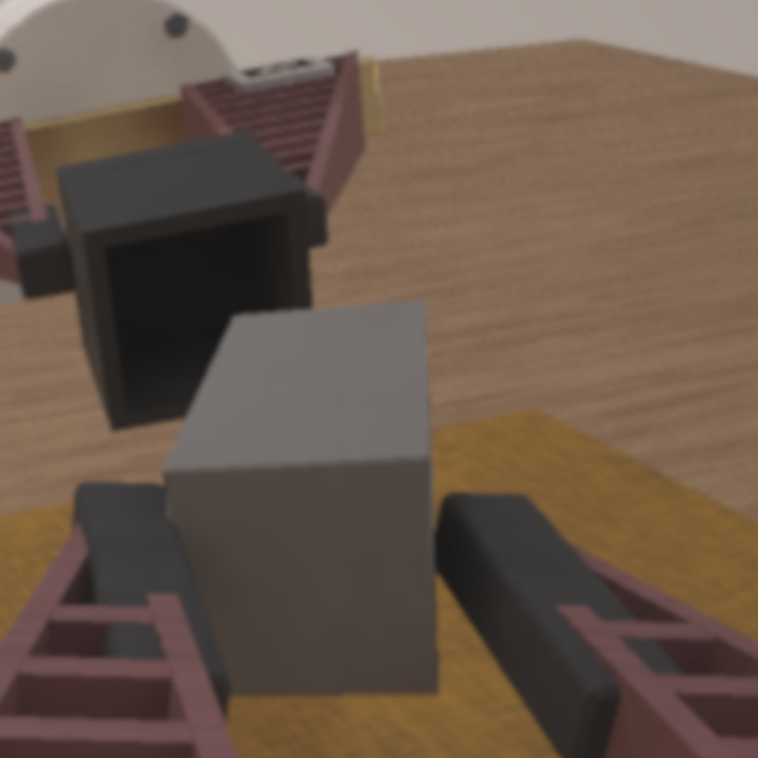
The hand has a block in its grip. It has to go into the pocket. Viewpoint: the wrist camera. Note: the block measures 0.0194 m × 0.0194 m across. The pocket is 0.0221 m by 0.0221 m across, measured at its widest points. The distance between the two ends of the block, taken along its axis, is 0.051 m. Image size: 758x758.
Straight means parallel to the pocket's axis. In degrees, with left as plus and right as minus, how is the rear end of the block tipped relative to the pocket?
+18.5°

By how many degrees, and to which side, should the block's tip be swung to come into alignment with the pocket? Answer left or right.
18.5 degrees, left

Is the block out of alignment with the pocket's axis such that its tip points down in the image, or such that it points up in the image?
down

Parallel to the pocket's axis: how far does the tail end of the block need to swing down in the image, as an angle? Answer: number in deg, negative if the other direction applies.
5.7
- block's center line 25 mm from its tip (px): (320, 471)
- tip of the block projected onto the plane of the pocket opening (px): (275, 311)
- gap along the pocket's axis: 27.0 mm
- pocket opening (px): (204, 315)

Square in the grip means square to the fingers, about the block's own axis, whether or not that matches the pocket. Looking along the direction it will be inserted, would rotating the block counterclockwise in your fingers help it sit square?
No

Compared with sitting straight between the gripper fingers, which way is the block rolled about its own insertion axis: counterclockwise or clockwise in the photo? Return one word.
counterclockwise
